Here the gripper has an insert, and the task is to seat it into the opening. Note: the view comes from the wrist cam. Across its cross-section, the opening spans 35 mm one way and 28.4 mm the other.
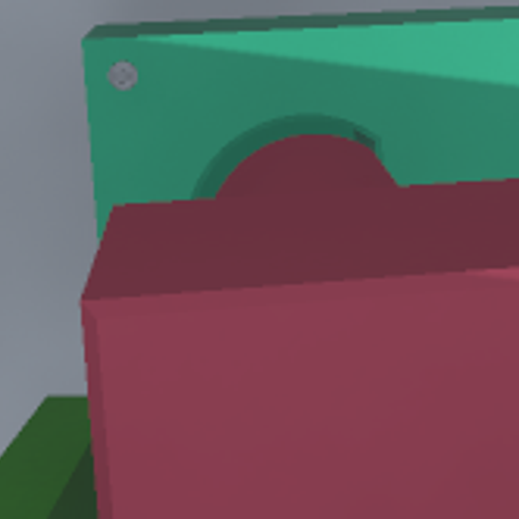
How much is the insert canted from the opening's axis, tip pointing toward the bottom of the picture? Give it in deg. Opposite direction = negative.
0
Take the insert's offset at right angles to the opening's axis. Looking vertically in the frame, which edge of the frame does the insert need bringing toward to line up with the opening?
The bottom edge
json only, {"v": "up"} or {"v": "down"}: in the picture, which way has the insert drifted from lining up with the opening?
{"v": "up"}
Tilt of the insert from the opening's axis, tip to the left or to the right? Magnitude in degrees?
0 degrees
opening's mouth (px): [308, 235]
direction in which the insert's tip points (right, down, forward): [-0.19, -0.17, 0.97]
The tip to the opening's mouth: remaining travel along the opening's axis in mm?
Can't tell exactly when looking along the axis: about 10 to 34 mm. A look from the side would settle it.
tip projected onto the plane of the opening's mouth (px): [307, 222]
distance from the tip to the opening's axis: 2 mm
